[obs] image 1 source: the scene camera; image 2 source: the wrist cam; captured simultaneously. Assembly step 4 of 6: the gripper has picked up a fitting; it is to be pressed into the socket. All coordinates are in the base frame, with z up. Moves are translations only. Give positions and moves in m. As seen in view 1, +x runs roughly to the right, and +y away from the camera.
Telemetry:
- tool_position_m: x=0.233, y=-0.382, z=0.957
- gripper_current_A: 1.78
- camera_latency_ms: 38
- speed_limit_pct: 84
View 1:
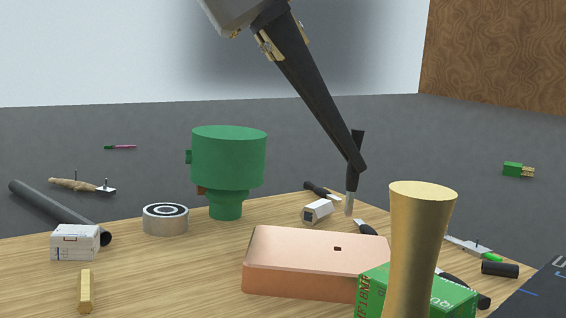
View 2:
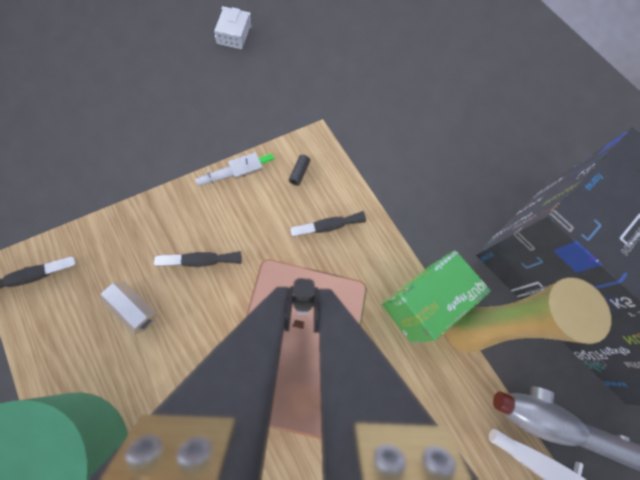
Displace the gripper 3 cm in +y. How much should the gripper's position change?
x=0.000, y=0.030, z=0.000
